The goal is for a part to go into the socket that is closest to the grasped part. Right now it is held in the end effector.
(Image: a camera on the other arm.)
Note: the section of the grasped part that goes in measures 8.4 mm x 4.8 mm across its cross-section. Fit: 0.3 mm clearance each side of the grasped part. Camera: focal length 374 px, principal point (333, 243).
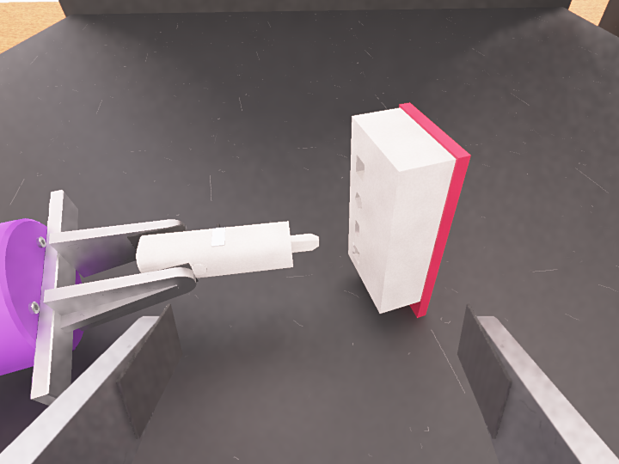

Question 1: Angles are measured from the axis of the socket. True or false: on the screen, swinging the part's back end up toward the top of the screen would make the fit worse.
True
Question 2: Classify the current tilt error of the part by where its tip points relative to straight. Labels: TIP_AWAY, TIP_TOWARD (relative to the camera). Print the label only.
TIP_TOWARD
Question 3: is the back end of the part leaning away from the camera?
yes
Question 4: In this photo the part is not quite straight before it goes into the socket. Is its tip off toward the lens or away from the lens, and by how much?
Toward the lens, 6°
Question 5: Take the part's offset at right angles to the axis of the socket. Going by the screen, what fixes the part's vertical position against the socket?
Bring it higher
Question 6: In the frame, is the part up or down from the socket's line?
It's down from the line in the frame.
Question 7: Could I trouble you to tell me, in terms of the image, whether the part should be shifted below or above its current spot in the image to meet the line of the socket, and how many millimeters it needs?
Above, 1.3 mm
